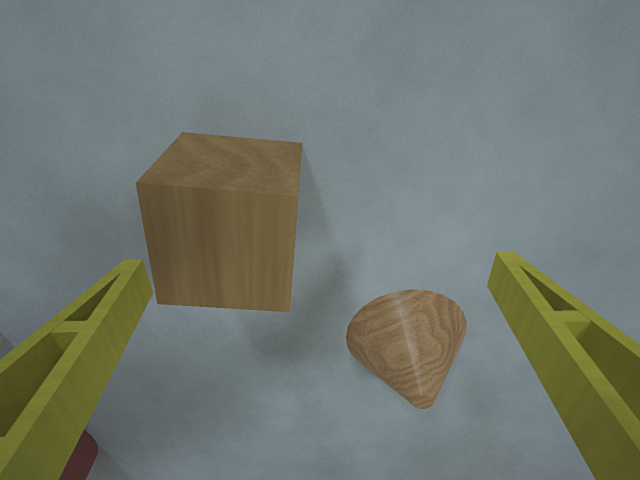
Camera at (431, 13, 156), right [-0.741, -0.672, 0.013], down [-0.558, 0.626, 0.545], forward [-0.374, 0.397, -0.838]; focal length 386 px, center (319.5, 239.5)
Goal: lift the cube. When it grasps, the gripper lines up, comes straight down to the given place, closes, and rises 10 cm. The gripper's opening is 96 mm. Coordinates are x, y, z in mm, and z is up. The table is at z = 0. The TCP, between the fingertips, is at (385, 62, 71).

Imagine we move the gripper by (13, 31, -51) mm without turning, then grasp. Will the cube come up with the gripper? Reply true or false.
true

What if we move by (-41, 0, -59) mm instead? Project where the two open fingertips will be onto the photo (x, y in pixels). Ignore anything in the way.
(279, 241) and (493, 237)

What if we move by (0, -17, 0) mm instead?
(180, 238) and (546, 230)
